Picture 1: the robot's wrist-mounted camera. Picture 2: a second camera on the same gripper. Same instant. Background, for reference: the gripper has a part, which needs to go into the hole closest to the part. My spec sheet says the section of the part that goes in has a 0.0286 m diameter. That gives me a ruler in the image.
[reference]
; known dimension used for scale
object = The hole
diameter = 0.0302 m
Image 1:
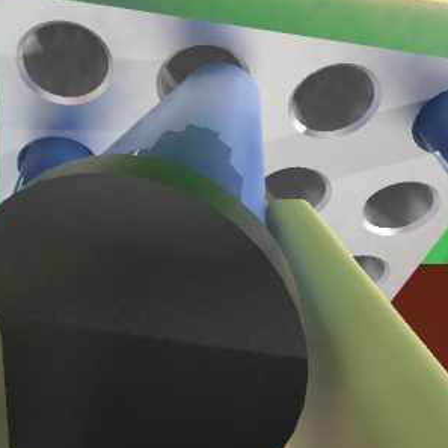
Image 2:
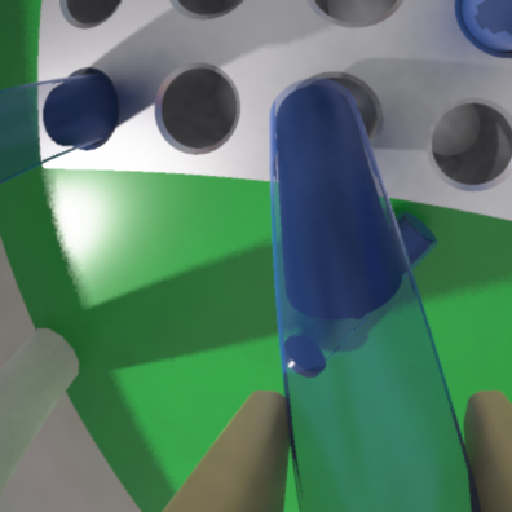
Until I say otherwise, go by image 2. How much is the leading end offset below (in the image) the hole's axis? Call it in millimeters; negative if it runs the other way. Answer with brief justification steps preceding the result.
Leading end at x=313, y=115, hole at x=332, y=120
Gap along the axis ≈ 7.7 mm
Pushed straight in, it lands at x=316, y=113
Its miss has a component of 7.6 px up in the image
Scale that way ≈ 2.84 px/mm
Offset = 7.6 / 2.84 = 2.7 mm
Answer: -2.7

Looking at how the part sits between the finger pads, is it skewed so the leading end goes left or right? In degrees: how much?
11° left

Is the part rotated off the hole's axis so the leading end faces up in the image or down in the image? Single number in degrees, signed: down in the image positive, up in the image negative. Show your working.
Leading end at x=313, y=115
50 mm back along its center line: x=332, y=219
If it were straight, that would be at x=280, y=140
The difference has a component of 87.3 px down in the image
At about 4.29 px/mm, that's 87.3 / 4.29 = 20.3 mm
Its back end leans asin(20.3 / 50) = 24° that way, so its leading end points up in the image
Answer: -24
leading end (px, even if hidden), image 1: x=219, y=102
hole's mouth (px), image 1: x=203, y=84
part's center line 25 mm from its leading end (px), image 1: x=213, y=117
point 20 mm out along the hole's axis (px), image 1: x=207, y=117
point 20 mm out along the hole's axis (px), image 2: x=326, y=128
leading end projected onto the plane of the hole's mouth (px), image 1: x=217, y=90
